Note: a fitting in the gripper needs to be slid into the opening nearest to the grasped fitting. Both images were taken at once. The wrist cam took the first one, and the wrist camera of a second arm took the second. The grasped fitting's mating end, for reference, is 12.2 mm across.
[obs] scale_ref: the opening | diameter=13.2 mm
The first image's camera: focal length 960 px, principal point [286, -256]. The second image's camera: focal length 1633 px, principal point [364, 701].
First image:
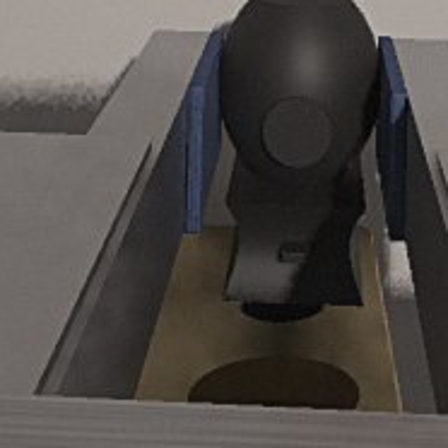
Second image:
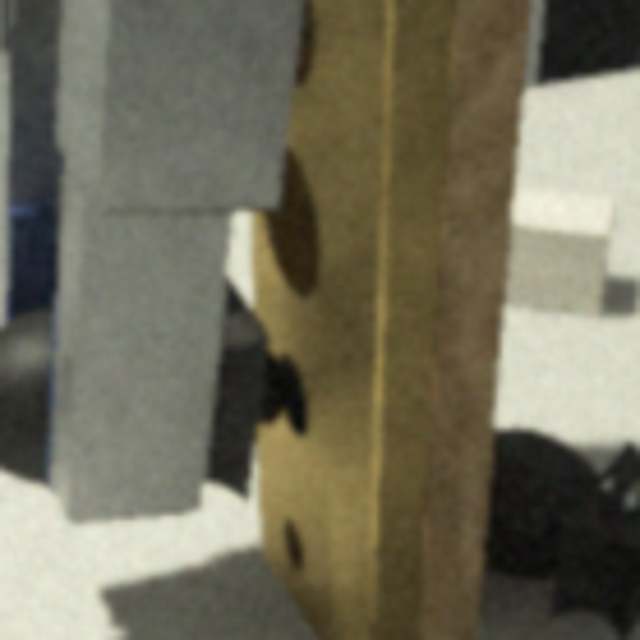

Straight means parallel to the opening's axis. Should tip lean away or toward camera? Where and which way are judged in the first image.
toward
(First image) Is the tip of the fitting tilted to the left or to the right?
The tip is tilted to the left.
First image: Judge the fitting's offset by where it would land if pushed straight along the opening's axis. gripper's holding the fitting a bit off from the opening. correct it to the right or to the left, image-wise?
to the left
